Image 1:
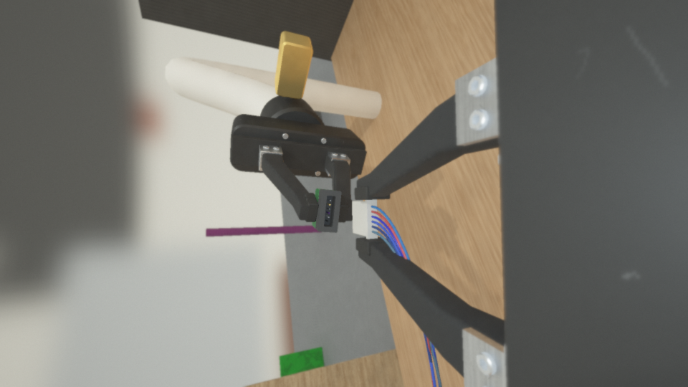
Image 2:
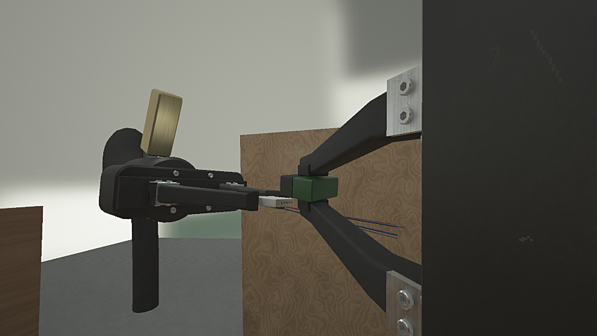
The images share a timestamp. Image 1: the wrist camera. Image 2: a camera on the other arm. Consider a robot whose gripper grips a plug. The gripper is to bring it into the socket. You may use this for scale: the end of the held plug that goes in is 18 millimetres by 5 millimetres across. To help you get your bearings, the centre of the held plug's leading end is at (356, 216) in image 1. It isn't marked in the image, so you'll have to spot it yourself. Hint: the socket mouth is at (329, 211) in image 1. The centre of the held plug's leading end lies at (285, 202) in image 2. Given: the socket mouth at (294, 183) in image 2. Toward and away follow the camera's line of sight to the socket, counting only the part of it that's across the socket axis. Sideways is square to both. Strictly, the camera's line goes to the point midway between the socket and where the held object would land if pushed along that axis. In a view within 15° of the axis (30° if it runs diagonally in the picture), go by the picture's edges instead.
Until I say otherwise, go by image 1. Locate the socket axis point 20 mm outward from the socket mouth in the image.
(337, 215)

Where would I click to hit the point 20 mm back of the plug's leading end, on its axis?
(371, 218)

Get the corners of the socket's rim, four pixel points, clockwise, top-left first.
(327, 195), (335, 196), (332, 227), (323, 226)

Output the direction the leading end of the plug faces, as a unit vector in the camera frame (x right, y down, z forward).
[-0.36, 0.02, 0.93]

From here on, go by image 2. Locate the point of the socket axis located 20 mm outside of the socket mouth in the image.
(273, 179)

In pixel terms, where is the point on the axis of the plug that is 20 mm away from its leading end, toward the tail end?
(264, 200)

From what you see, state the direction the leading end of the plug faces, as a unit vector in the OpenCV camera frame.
[0.79, 0.00, -0.61]

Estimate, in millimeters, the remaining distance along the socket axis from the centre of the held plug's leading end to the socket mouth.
8.7 mm

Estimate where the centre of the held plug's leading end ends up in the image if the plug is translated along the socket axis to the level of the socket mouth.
(295, 205)

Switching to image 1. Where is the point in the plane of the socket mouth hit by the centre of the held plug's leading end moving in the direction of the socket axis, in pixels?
(352, 215)

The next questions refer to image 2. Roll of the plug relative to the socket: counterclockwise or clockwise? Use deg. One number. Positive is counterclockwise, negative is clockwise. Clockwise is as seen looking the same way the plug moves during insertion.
6.6

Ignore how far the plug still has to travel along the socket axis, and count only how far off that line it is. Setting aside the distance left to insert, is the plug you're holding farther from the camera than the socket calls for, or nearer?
Farther

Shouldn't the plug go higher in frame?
Yes

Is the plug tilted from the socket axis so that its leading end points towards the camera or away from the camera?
away

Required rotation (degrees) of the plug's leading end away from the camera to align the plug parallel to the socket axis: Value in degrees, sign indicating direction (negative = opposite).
-2.8

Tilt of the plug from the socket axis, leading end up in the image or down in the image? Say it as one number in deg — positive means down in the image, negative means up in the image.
-5.7

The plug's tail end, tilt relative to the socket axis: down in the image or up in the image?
down
